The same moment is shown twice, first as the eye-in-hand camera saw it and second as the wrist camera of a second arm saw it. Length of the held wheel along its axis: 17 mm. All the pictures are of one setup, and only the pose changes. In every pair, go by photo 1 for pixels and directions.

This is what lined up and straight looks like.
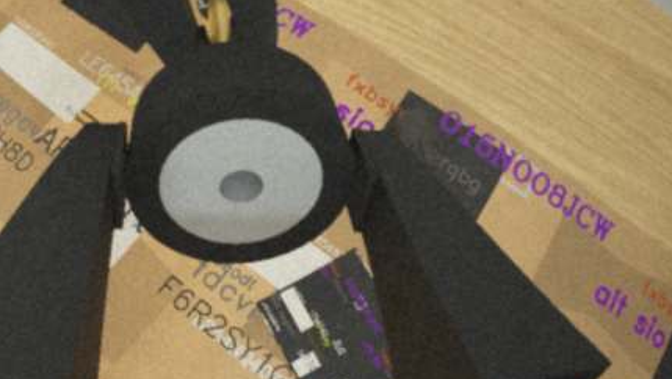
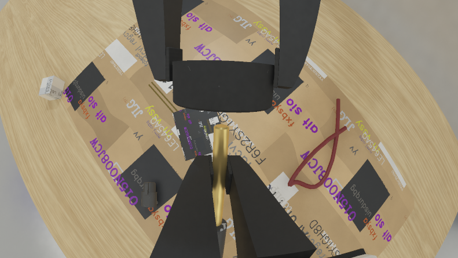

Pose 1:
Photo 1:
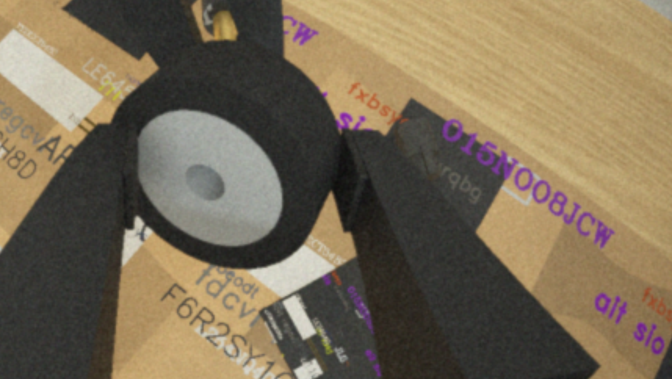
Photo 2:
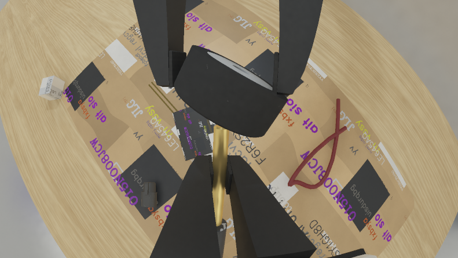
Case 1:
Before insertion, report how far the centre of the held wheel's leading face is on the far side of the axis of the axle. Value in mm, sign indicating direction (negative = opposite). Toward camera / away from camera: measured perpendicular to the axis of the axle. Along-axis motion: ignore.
-4
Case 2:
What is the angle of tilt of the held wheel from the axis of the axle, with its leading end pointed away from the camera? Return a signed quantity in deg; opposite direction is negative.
6.2
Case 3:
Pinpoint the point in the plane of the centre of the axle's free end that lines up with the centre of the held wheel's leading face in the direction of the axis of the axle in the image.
[238, 108]

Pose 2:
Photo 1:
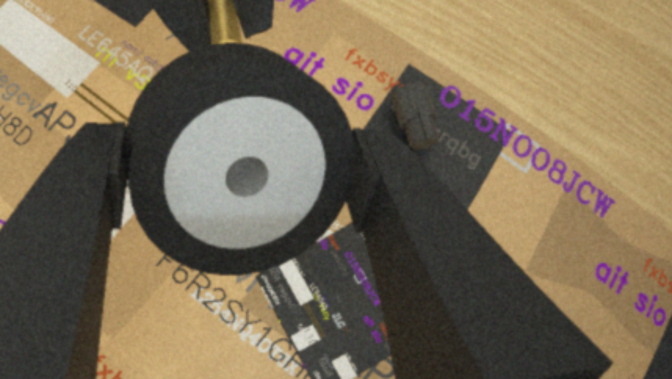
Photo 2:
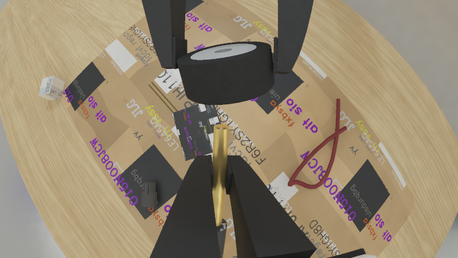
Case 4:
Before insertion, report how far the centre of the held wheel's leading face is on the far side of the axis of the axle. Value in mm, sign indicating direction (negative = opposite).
11
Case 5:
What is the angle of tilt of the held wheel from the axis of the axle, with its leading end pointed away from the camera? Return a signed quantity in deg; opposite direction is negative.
16.0
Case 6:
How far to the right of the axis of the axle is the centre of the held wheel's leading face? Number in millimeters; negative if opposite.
-2
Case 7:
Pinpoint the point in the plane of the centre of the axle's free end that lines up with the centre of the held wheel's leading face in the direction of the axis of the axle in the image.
[222, 97]

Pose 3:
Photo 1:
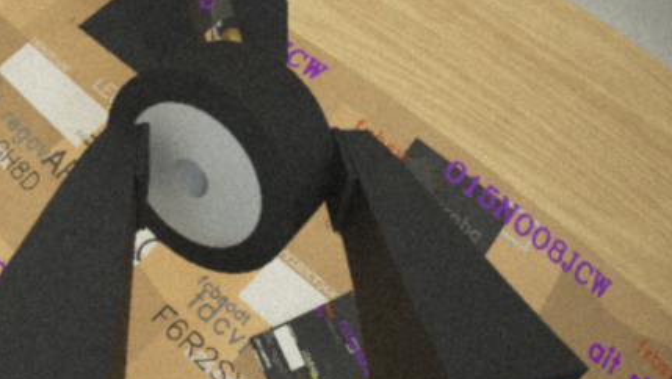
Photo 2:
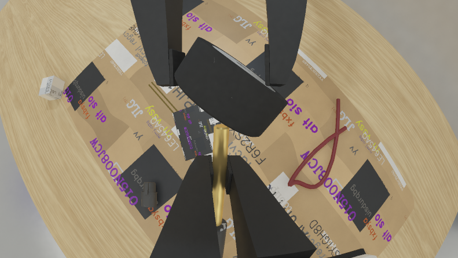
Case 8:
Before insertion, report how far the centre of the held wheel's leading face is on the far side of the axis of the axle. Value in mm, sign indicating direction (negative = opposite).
-6
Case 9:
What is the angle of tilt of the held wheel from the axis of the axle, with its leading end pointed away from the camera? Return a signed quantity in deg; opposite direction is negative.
4.4
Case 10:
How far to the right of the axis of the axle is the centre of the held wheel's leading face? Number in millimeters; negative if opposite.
1
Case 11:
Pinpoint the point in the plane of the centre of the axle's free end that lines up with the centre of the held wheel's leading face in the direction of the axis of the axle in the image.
[240, 110]

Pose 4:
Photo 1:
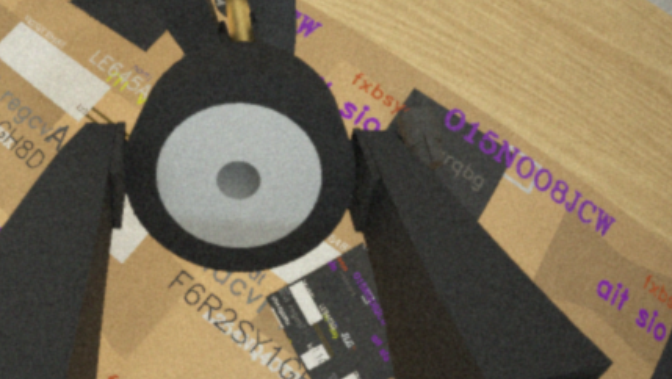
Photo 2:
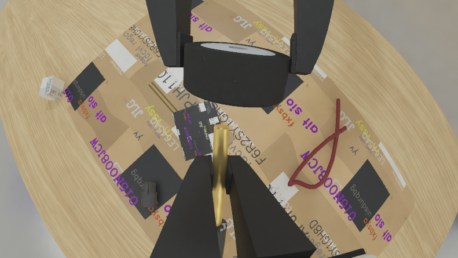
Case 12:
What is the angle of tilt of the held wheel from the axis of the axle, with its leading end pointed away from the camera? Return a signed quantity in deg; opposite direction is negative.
11.6
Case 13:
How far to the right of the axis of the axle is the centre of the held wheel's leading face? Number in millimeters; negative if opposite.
-5
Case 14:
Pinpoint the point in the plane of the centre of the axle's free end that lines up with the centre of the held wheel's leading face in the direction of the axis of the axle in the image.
[235, 95]

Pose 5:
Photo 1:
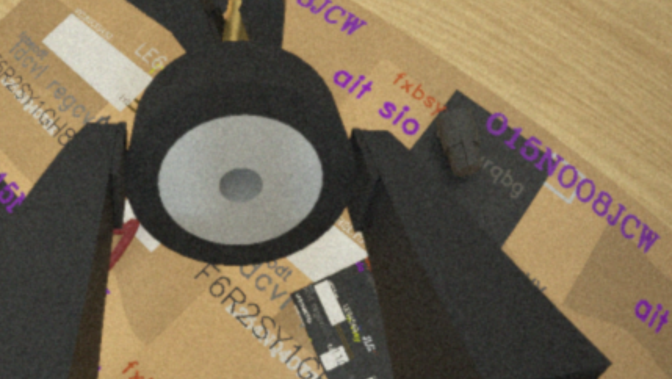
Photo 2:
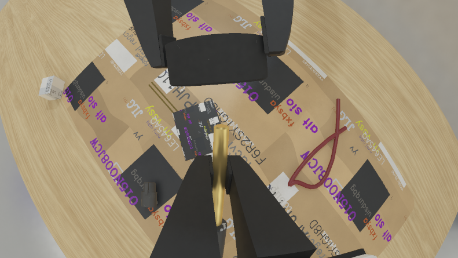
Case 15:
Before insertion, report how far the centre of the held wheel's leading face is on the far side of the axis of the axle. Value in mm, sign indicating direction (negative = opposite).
2
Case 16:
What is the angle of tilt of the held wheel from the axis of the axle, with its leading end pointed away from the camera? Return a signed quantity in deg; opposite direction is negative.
2.7
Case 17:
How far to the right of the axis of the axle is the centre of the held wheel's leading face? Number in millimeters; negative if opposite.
3
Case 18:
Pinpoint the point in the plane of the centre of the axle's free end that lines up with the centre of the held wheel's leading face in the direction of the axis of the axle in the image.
[241, 84]
